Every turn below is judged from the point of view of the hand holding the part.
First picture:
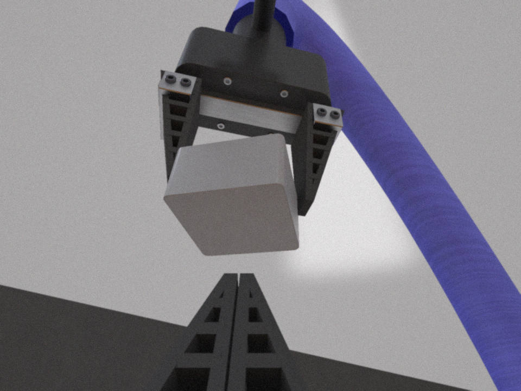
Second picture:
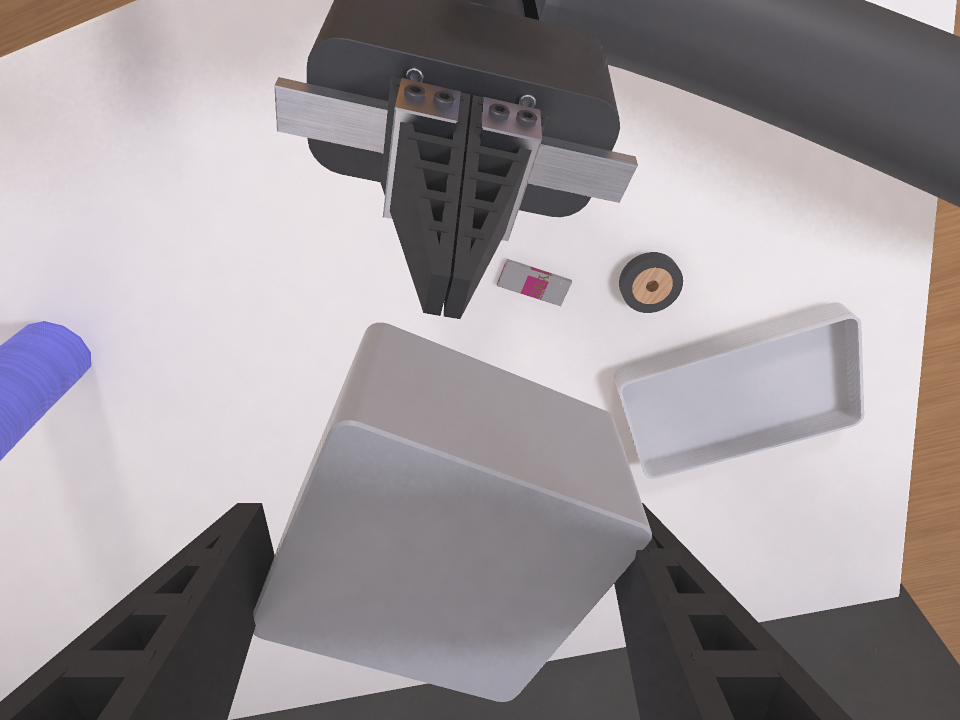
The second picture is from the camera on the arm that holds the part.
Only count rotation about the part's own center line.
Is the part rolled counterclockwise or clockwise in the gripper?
Clockwise

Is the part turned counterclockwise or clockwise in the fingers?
Clockwise

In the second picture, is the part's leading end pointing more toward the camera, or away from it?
Away
